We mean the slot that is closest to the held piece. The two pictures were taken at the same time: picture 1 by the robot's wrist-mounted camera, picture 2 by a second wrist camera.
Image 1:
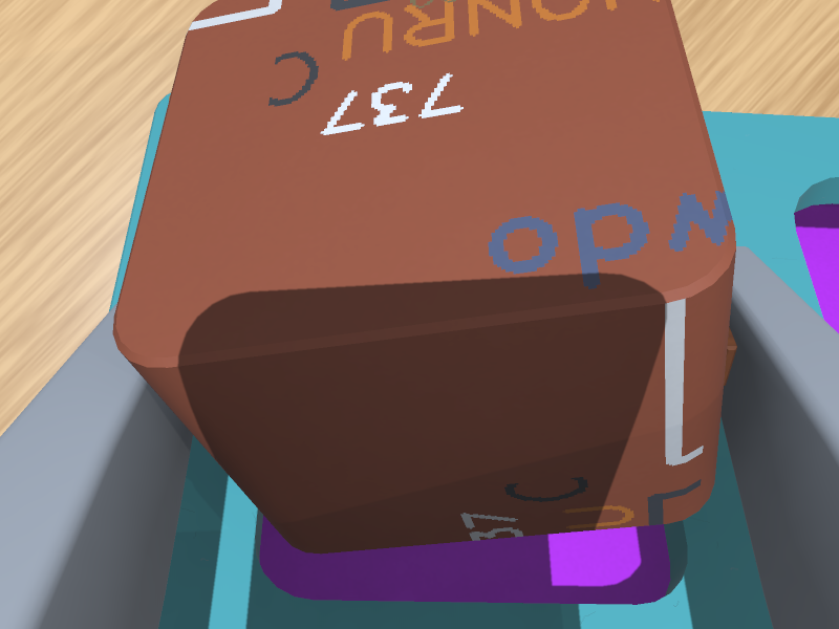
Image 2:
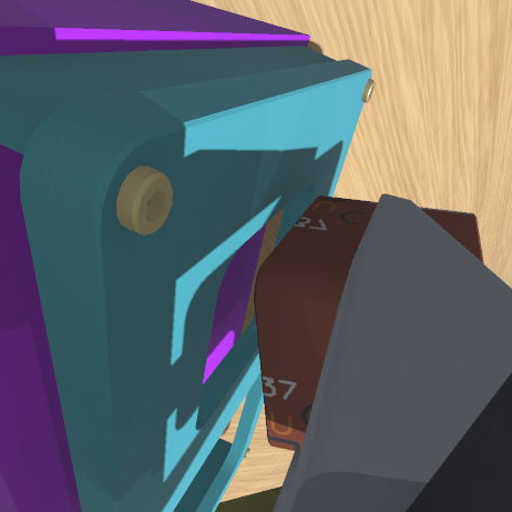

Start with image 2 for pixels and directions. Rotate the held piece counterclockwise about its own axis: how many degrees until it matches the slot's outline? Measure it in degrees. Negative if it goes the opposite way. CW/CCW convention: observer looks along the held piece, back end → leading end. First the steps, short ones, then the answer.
Across its leading end, its midline runs from (293, 225) to (297, 385)
Matched to the slot, that would run from (293, 225) to (297, 385)
So it's rolled about 0°
Answer: 0
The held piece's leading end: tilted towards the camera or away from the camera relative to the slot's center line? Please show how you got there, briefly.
If it were straight, the held piece would be seen about 84° from end-on
It's seen about 75° from end-on
Its back end leans 84 - 75 = 9° towards the camera, so its leading end points away from the camera
Answer: away
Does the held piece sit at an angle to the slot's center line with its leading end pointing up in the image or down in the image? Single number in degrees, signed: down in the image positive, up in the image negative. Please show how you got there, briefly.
Leading end at (296, 317)
10 mm back along its center line: (332, 323)
If it were straight, that would be at (330, 332)
The difference has a component of 9.5 px up in the image
At about 3.76 px/mm, that's 9.5 / 3.76 = 2.5 mm
Its back end leans asin(2.5 / 10) = 14° that way, so its leading end points down in the image
Answer: 14
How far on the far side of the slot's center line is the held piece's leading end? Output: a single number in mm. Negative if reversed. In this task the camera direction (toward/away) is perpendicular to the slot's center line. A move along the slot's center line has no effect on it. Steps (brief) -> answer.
Image 2: leading end at (296, 317), slot at (258, 304)
Image 1: leading end at (479, 352), slot at (468, 402)
Let g be the gap along the axis, d the offset away from image 2's camera, and s the offset downward in image 2
s ≈ -0.9 mm
In image 2 it looks 10.4 mm out along the axis: 0.98 g + 0.21 d = 10.4
In image 1 it looks 6.7 mm out along the axis: 0.49 g + 0.79 d - 0.36 s = 6.7
Solving: g = 10.2 mm, d = 1.7 mm
Answer: 1.7
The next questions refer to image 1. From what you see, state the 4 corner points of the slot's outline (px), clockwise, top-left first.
(284, 240), (634, 254), (698, 605), (248, 599)
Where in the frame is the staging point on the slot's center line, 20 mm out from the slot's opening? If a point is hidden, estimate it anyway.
(488, 323)
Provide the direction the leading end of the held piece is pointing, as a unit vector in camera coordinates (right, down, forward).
[0.22, 0.58, 0.78]
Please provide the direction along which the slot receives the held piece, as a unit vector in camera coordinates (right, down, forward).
[-0.07, 0.56, 0.82]
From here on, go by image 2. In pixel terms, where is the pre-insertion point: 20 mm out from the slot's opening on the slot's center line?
(327, 335)
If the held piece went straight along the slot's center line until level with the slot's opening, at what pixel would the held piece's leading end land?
(261, 301)
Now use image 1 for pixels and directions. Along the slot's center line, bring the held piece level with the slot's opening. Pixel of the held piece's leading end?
(470, 390)
